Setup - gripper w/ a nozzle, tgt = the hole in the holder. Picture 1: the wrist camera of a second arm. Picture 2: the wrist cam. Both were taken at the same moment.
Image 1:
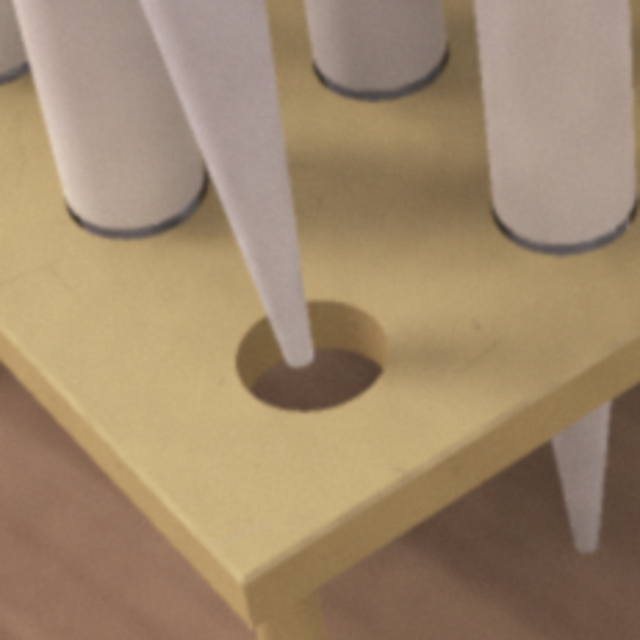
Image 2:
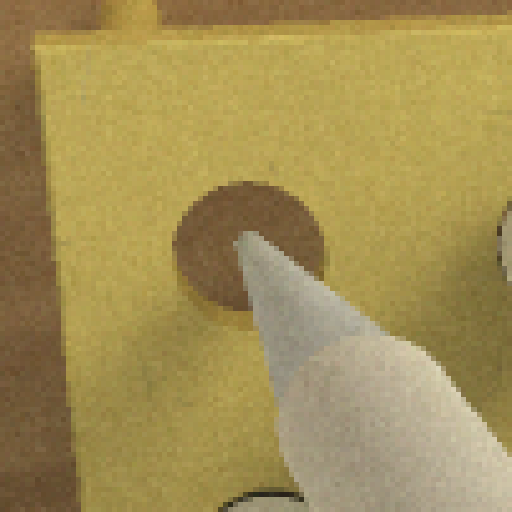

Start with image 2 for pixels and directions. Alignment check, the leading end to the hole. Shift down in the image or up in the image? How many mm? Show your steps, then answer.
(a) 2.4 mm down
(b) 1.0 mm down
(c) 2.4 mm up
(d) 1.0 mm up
Leading end at (249, 244), hole at (249, 257)
Gap along the axis ≈ 0.3 mm
Pushed straight in, it lands at (249, 243)
Its miss has a component of 13.5 px up in the image
Scale that way ≈ 13.36 px/mm
Offset = 13.5 / 13.36 = 1.0 mm
So: b
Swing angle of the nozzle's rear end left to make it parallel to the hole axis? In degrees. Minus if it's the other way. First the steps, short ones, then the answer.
Leading end at (249, 244)
50 mm back along its center line: (395, 465)
If it were straight, that would be at (265, 470)
The difference has a component of 130.5 px right
At about 17.69 px/mm, that's 130.5 / 17.69 = 7.4 mm
Its rear end leans asin(7.4 / 50) = 9° that way, so its leading end points left
So: 9
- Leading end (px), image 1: (300, 358)
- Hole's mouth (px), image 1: (312, 355)
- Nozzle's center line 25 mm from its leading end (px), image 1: (223, 69)
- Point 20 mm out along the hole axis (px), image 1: (275, 149)
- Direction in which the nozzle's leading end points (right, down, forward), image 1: [0.15, 0.75, 0.65]
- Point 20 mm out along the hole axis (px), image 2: (255, 334)
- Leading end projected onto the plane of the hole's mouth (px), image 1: (300, 361)
